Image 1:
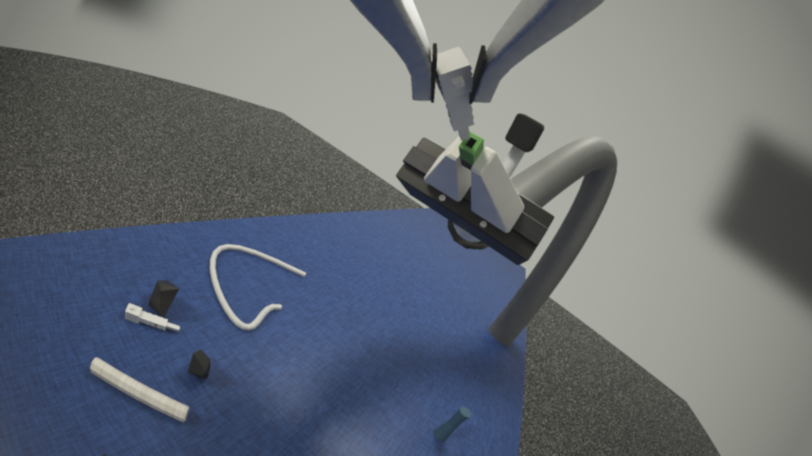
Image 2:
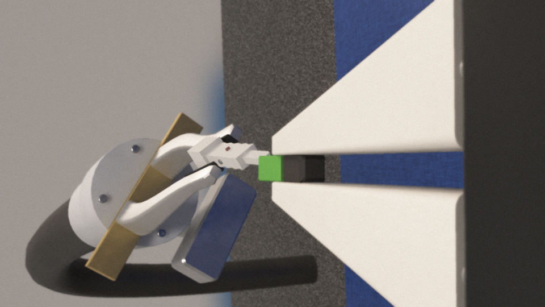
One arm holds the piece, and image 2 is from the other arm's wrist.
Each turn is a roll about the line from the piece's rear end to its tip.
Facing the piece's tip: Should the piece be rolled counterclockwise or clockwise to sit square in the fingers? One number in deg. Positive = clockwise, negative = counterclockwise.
-18.1
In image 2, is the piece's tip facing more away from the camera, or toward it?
toward
